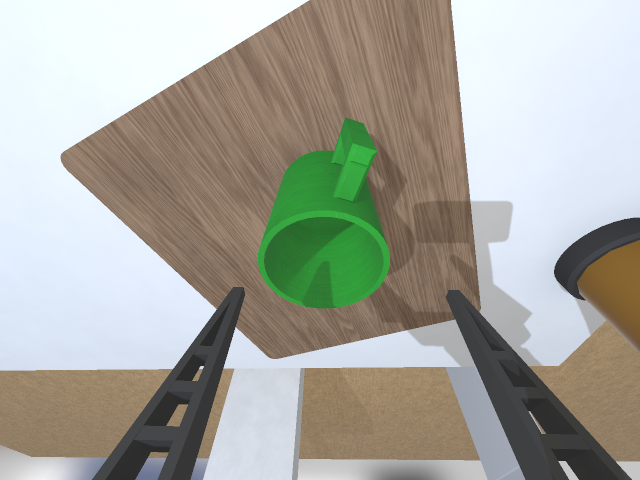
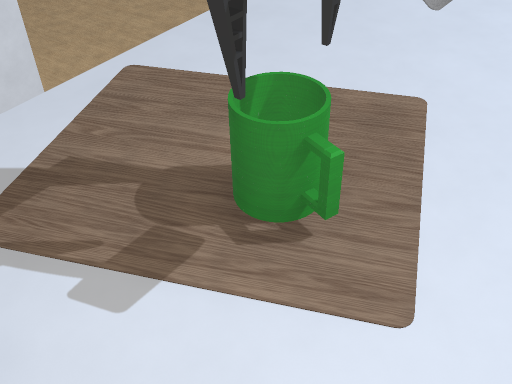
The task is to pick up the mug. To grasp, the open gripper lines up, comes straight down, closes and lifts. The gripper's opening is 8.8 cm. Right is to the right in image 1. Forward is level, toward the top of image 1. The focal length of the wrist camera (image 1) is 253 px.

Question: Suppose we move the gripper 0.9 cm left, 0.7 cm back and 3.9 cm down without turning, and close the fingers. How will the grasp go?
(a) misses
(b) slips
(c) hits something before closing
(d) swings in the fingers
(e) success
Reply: e
